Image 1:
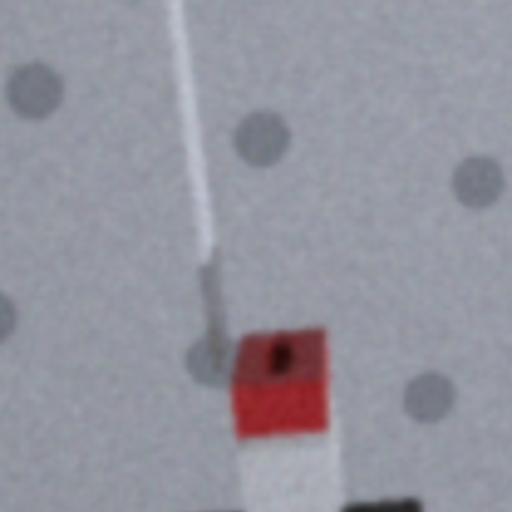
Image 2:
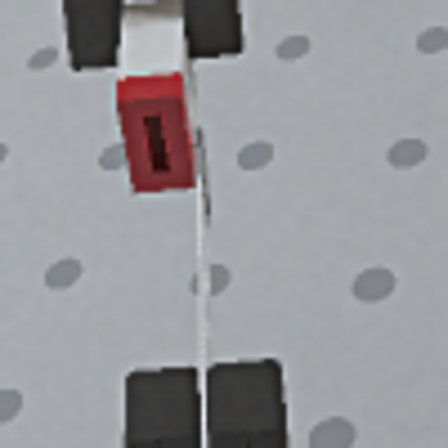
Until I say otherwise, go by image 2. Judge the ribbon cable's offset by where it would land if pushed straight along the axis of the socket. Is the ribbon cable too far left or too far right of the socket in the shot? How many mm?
Right, 5.8 mm
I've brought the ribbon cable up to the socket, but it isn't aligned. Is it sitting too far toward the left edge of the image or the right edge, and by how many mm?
The right edge, 5.8 mm
